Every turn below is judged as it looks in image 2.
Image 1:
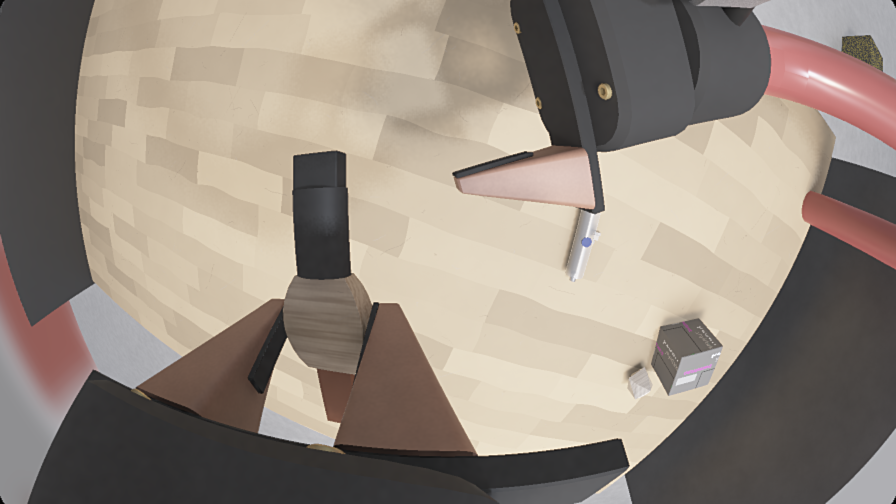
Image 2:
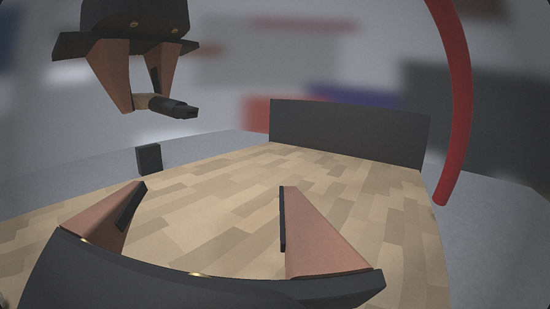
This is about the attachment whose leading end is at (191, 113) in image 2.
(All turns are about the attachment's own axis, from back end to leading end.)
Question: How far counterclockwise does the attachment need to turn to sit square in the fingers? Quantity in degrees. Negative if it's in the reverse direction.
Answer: +6
